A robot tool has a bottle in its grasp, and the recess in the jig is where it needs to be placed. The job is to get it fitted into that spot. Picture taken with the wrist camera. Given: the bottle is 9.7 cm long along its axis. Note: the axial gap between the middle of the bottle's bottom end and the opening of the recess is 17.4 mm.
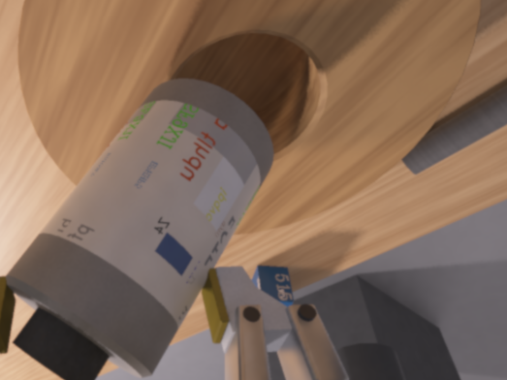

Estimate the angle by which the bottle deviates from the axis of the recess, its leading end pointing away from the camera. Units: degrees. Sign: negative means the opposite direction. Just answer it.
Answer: -7
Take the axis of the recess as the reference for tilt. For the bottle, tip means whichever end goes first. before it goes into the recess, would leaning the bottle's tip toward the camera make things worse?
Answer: yes
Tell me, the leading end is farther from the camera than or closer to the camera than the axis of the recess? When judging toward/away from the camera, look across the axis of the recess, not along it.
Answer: Closer
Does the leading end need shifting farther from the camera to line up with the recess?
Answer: Yes
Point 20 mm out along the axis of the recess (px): [244, 143]
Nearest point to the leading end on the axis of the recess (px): [244, 138]
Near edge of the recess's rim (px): [237, 37]
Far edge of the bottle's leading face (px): [215, 178]
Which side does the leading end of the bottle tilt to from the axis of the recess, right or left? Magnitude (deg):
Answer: Right, 29°
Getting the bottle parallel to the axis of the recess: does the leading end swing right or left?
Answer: Left
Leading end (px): [207, 135]
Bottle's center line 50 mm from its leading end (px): [135, 241]
